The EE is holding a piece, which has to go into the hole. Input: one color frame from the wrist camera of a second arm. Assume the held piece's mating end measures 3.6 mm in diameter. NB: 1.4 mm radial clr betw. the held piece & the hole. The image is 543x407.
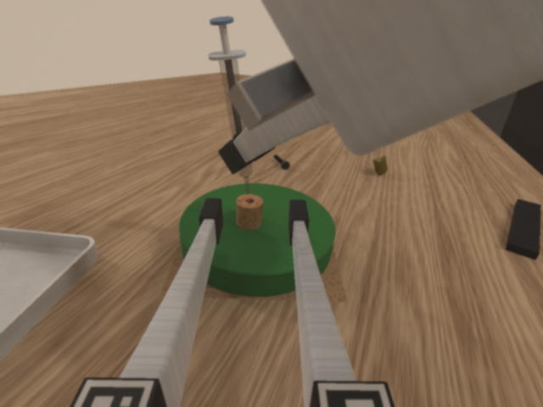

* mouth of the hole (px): [249, 200]
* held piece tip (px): [248, 192]
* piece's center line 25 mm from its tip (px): [243, 160]
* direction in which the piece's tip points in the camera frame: [0.08, 0.76, 0.65]
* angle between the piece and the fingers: 49°
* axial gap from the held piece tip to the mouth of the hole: 8.7 mm
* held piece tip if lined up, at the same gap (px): [249, 190]
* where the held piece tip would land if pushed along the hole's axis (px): [248, 203]
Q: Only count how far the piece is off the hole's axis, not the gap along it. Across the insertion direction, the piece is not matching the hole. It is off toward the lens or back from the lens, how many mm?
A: Toward the lens, 3.0 mm.
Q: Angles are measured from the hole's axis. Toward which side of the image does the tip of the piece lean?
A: Right
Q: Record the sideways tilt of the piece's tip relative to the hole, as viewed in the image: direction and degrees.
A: Right, 8°
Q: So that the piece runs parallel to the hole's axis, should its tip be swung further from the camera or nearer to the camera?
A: nearer
